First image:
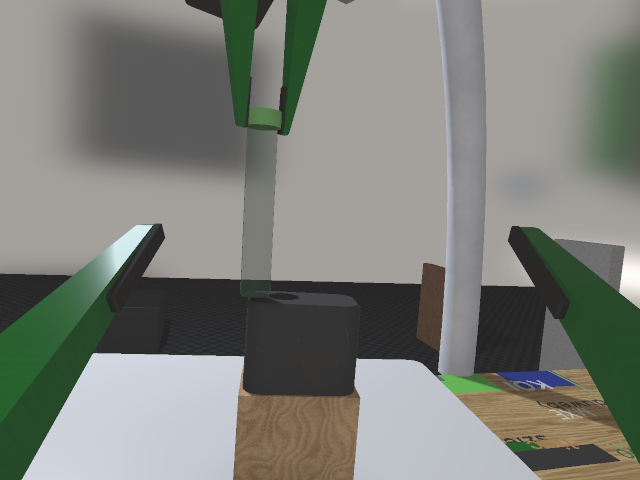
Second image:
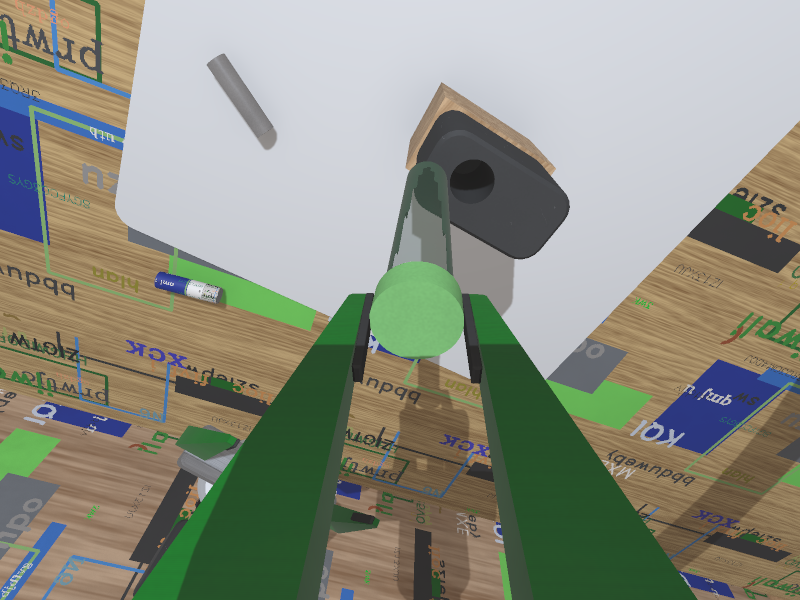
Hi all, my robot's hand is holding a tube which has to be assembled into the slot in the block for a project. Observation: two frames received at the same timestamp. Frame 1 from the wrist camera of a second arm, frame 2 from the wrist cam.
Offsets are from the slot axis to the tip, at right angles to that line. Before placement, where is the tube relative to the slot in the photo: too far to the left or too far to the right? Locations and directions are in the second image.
It's too far to the left.
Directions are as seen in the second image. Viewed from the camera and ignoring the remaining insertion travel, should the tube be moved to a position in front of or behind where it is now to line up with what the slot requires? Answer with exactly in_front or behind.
behind
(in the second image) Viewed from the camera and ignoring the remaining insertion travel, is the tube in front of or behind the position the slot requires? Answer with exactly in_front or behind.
in_front
